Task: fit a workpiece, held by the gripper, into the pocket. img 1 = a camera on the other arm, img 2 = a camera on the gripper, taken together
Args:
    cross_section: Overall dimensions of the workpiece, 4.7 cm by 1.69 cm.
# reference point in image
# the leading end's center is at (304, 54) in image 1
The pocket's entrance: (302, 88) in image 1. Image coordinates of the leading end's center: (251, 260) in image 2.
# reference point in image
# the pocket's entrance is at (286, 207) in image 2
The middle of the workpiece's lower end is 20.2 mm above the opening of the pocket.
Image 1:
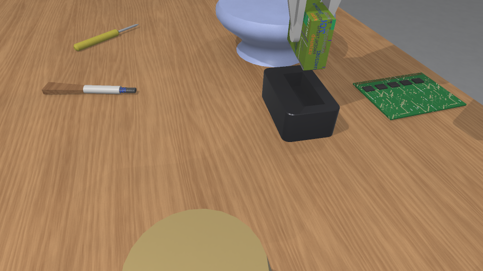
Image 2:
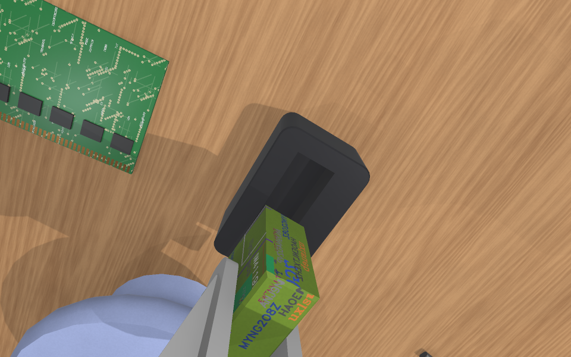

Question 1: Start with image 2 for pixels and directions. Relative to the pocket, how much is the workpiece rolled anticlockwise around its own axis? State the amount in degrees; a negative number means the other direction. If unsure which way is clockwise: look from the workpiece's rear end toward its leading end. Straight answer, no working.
-3
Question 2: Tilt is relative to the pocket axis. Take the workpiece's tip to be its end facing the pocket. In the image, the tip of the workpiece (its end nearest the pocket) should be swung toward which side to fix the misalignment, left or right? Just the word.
right
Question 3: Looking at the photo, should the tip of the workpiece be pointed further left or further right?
It should be pointed further right.
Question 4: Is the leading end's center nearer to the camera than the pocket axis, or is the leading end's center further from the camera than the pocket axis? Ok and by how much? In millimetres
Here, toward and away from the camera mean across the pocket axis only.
further, 13.9 mm
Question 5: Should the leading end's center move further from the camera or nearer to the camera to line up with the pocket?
nearer
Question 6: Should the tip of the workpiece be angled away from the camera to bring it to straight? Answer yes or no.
no
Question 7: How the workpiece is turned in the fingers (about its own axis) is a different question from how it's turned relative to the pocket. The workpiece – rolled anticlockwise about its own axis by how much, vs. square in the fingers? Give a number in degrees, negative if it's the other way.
0
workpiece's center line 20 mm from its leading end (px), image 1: (308, 30)
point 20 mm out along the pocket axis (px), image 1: (306, 65)
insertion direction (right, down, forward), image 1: [-0.03, 0.75, 0.66]
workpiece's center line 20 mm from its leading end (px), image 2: (248, 296)
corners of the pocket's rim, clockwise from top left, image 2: (298, 151), (334, 173), (275, 255), (241, 238)
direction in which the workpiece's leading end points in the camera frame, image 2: [-0.06, -0.36, 0.93]
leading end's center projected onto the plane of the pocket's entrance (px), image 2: (255, 232)
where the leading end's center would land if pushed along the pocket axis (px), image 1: (301, 76)
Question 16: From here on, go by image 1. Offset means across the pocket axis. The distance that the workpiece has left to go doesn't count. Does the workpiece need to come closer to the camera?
Yes.
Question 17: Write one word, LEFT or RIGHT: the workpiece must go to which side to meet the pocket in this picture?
RIGHT
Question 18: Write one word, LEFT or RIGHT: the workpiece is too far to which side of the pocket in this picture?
LEFT
